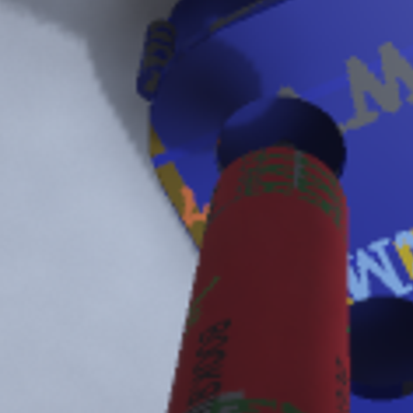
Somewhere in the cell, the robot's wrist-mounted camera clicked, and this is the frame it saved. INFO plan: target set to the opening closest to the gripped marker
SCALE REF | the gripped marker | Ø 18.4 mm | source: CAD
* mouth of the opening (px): (280, 155)
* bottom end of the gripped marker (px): (284, 143)
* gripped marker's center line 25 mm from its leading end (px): (278, 206)
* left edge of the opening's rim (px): (215, 156)
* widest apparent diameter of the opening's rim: 131 px
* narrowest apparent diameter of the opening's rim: 117 px
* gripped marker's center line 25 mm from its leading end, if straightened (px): (286, 225)
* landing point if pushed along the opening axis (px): (284, 137)
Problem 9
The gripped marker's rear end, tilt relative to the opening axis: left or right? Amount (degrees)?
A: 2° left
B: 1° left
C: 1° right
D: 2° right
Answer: A
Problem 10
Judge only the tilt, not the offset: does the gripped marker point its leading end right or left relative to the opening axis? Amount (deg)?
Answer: 2° right
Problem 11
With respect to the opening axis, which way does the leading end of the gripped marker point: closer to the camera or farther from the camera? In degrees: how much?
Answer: 6° farther
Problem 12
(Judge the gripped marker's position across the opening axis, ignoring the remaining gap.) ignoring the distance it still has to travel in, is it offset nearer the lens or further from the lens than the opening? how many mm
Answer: nearer the lens, 2.9 mm
